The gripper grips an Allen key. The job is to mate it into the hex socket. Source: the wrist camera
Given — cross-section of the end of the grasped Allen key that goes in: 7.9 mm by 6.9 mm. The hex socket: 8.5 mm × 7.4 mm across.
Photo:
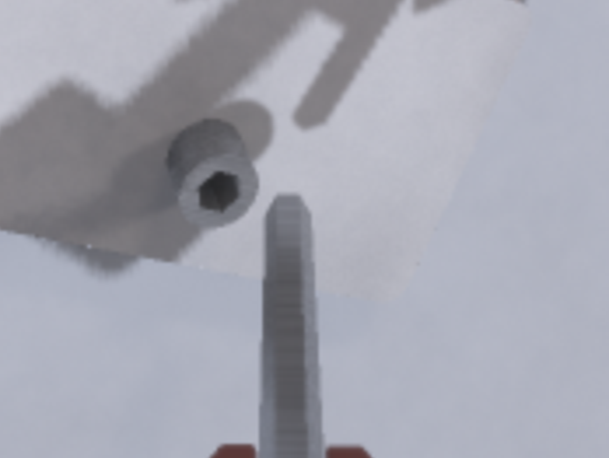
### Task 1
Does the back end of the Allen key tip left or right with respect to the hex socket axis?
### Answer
left
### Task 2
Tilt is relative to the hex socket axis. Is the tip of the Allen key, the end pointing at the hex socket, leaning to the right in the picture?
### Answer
Yes
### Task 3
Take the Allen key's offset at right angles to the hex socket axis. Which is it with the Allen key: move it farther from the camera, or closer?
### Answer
Move it closer to the camera, 4.0 mm.
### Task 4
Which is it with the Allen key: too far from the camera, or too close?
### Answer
Too far from the camera, 4.0 mm.
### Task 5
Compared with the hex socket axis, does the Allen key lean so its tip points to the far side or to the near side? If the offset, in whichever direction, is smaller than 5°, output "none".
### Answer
far side
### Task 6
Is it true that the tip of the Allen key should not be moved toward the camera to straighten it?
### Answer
No
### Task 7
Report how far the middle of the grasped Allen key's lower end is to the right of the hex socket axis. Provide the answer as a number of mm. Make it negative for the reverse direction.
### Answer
9.4
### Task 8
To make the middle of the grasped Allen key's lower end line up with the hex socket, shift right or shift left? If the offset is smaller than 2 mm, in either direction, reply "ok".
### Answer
left
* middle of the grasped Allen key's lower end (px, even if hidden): (288,212)
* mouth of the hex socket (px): (219,191)
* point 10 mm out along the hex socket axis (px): (234,231)
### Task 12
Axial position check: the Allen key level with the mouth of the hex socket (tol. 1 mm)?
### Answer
no
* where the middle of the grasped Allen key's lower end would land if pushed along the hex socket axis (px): (274,183)
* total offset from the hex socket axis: 10.2 mm
